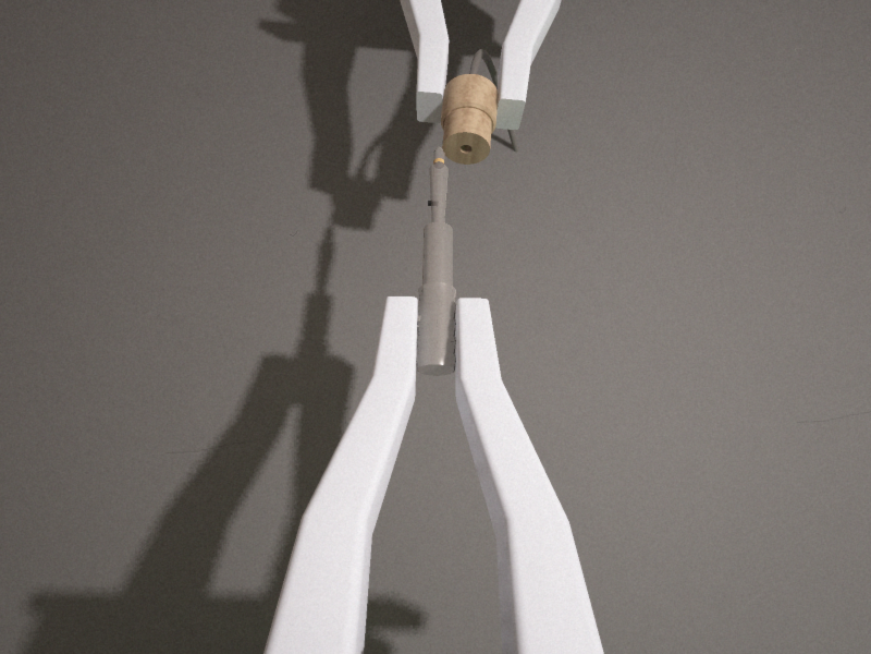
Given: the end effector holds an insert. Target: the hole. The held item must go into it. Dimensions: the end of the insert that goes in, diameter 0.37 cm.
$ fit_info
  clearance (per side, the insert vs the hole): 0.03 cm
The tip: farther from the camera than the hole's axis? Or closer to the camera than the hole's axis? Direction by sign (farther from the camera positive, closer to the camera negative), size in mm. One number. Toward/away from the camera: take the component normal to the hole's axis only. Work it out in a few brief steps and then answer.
Tip at [439, 148], hole at [466, 149]
Gap along the axis ≈ 0.5 mm
Pushed straight in, it lands at [439, 146]
Its miss has a component of 0.6 px farther from the camera
Scale that way ≈ 1.95 px/mm
Offset = 0.6 / 1.95 = 0.3 mm
Answer: 0.3
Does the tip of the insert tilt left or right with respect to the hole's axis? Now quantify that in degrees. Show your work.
Tip at [439, 148]
50 mm back along its center line: [437, 276]
If it were straight, that would be at [424, 280]
The difference has a component of 12.3 px right
At about 3.22 px/mm, that's 12.3 / 3.22 = 3.8 mm
Its rear end leans asin(3.8 / 50) = 4° that way, so its tip points left
Answer: Left, 4°
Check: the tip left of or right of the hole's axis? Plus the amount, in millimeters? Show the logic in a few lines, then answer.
Tip at [439, 148], hole at [466, 149]
Gap along the axis ≈ 0.5 mm
Pushed straight in, it lands at [439, 146]
Its miss has a component of 26.8 px left
Scale that way ≈ 2.9 px/mm
Offset = 26.8 / 2.9 = 9.2 mm
Answer: Left, 9.2 mm
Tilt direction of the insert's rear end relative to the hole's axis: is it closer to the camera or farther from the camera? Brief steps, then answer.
Tip at [439, 148]
50 mm back along its center line: [437, 276]
If it were straight, that would be at [424, 280]
The difference has a component of 3.8 px closer to the camera
At about 1.37 px/mm, that's 3.8 / 1.37 = 2.8 mm
Its rear end leans asin(2.8 / 50) = 3° that way, so its tip points farther from the camera
Answer: Closer
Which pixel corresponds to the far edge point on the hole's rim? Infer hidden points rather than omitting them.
[465, 153]
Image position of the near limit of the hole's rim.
[466, 144]
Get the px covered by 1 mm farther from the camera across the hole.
2.0
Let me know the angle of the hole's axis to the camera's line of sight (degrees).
51°
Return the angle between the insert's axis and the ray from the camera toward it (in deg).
48°
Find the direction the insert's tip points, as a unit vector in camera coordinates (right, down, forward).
[0.01, -0.93, 0.37]
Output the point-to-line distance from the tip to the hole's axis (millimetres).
9.3 mm
